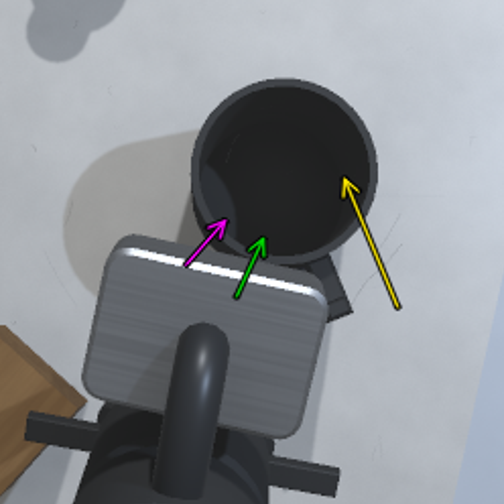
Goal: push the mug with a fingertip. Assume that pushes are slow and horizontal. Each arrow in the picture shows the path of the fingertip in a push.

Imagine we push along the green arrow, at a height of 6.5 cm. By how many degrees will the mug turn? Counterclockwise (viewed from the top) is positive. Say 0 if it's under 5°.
0
